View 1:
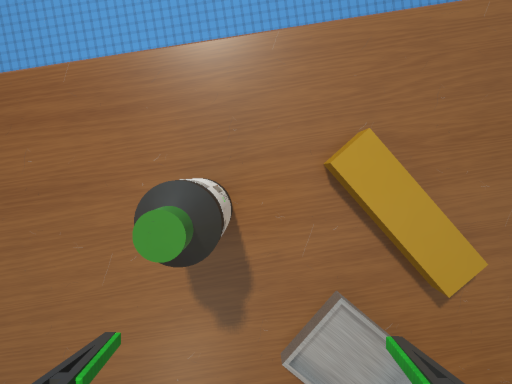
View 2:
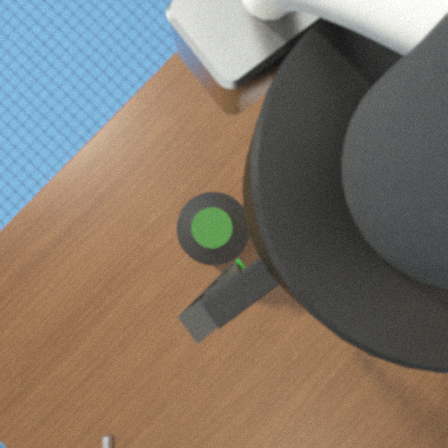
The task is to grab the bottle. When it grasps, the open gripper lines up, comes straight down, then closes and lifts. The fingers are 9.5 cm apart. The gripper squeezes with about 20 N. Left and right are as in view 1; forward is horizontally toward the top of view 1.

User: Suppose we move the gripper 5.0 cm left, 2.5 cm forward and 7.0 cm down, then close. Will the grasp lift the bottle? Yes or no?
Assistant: Yes
